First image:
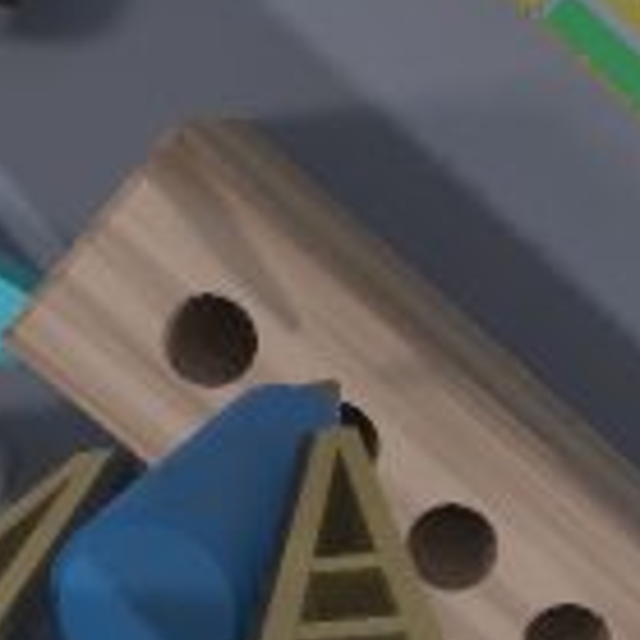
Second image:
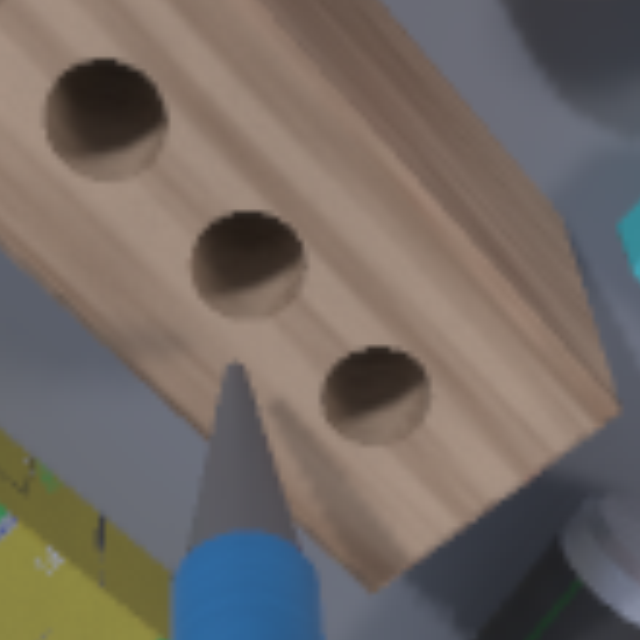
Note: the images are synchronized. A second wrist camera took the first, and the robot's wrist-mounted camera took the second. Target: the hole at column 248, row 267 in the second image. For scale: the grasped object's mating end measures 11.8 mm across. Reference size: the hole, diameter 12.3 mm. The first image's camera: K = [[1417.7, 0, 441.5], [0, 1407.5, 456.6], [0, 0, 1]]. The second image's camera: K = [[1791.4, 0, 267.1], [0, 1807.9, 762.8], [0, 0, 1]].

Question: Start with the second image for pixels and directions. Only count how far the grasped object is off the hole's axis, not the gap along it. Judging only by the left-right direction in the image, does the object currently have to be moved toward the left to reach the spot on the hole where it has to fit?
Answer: No
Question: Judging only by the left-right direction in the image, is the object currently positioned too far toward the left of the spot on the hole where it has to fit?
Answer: Yes
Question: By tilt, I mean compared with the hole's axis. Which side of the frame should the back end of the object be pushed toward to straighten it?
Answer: Left
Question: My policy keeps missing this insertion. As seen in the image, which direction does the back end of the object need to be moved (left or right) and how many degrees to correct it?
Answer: Left, 2 degrees
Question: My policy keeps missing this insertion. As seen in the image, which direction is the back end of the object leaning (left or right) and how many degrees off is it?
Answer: Right, 2 degrees
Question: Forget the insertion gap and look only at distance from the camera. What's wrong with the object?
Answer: Too far from the camera.
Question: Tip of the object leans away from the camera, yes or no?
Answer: No
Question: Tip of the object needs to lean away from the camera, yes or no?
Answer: Yes
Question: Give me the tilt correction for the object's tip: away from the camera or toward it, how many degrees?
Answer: Away from the camera, 2°
